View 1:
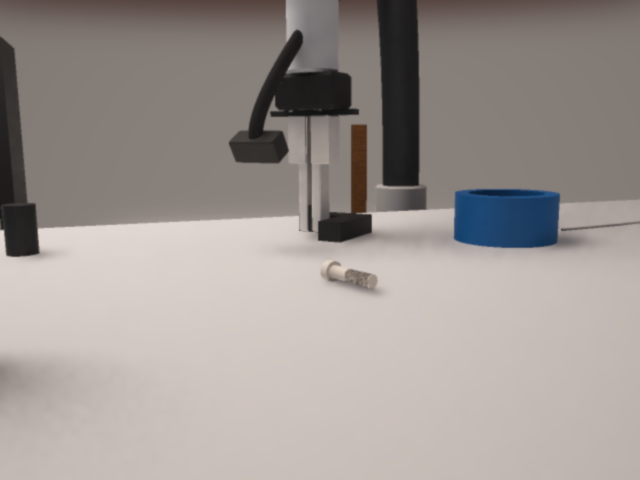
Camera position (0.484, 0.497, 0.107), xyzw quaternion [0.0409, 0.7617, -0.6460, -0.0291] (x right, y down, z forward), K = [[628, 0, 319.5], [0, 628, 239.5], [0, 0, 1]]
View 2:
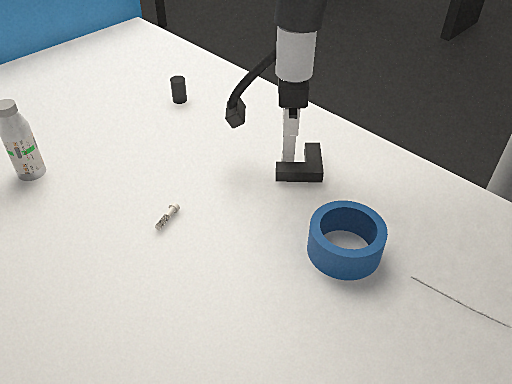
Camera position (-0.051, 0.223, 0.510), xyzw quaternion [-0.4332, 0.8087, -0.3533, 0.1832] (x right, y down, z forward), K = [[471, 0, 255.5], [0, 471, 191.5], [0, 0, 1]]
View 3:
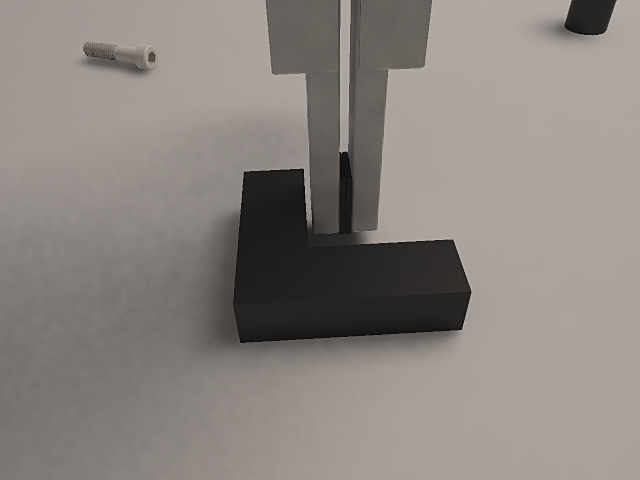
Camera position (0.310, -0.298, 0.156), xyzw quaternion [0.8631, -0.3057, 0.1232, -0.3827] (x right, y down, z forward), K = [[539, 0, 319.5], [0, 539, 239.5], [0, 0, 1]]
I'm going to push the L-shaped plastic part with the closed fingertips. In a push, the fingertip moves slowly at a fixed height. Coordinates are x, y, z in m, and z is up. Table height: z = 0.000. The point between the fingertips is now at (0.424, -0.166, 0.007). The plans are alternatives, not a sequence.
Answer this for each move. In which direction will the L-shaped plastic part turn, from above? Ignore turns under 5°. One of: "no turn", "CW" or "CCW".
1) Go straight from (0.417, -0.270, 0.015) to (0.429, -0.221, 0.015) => CCW
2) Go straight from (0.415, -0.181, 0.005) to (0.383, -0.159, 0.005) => CCW
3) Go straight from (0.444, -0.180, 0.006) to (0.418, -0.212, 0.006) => CW
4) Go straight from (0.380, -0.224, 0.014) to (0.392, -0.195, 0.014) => no turn
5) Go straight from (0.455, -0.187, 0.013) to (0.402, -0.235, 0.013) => CW
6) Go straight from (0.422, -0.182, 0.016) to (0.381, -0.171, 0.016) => CCW
